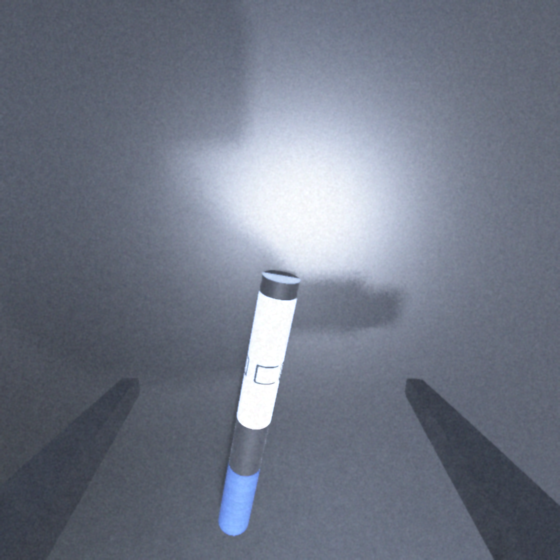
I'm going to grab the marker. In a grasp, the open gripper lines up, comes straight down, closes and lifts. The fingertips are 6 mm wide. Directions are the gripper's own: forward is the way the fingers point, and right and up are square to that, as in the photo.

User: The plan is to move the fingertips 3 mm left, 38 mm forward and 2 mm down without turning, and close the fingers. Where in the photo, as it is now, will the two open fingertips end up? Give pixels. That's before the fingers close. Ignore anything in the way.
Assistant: (165, 336) and (367, 337)

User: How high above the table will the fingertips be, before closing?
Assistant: 7 mm

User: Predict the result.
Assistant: It's held firmly, and lifts cleanly.

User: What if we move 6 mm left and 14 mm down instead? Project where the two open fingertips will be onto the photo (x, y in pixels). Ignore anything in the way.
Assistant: (125, 419) and (382, 420)

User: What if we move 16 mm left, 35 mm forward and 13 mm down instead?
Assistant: (135, 362) and (337, 362)

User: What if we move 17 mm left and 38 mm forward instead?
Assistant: (132, 332) and (336, 333)

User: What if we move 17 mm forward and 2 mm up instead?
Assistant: (156, 351) and (389, 352)

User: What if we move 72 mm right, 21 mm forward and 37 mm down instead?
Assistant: (337, 428) and (542, 428)

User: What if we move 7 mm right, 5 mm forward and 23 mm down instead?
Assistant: (169, 430) and (410, 430)

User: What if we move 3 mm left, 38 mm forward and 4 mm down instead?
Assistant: (165, 341) and (366, 342)
